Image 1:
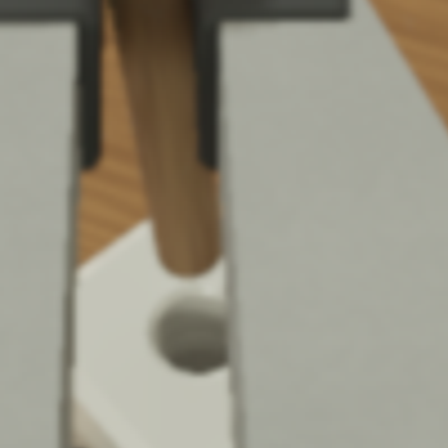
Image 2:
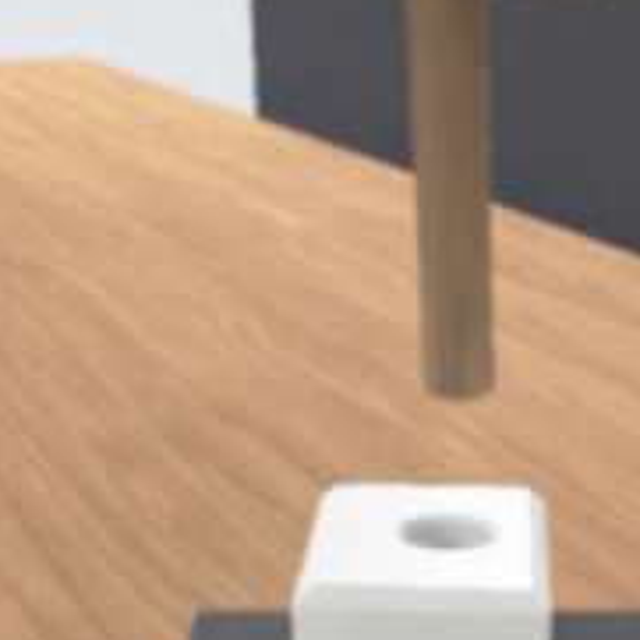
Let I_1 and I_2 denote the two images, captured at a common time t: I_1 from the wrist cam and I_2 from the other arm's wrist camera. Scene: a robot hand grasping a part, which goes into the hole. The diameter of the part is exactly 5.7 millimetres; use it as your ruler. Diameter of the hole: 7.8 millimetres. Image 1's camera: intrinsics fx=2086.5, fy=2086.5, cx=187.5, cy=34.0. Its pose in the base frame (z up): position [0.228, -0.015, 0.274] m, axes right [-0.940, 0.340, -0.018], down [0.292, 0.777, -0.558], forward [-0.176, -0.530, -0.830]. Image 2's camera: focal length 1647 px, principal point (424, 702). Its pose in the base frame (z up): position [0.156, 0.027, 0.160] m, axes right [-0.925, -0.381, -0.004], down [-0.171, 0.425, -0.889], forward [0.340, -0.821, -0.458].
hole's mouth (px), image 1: (198, 331)
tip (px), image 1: (189, 250)
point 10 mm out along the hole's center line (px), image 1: (198, 277)
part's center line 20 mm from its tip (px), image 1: (169, 122)
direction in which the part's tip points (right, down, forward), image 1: [0.08, 0.56, 0.82]
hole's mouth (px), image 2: (448, 531)
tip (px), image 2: (459, 392)
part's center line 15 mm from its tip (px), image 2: (452, 198)
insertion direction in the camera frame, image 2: [-0.01, 0.89, 0.46]
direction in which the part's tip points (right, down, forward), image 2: [0.04, 0.91, 0.42]
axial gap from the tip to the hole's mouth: 11 mm
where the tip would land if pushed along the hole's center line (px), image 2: (457, 523)
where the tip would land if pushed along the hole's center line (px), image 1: (191, 312)
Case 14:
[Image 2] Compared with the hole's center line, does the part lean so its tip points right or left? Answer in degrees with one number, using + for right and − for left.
3
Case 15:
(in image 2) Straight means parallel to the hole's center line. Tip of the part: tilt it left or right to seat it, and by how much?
Left by 3°
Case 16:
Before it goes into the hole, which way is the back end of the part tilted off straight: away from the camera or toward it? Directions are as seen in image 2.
The back end is tilted 3° away from the camera.
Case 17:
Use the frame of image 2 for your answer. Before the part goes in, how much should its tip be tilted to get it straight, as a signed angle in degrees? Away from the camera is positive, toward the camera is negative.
+3°
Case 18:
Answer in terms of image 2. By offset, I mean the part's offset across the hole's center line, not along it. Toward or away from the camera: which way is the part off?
Away from the camera
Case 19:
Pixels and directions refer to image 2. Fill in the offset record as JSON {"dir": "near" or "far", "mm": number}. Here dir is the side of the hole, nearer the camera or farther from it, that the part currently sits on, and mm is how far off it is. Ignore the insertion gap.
{"dir": "far", "mm": 2}
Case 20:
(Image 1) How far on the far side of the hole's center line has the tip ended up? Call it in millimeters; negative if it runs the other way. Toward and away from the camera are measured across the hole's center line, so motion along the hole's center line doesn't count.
2
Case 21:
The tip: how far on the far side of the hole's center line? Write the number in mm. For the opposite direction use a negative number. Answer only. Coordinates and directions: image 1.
2
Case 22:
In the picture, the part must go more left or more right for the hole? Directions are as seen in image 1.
More right
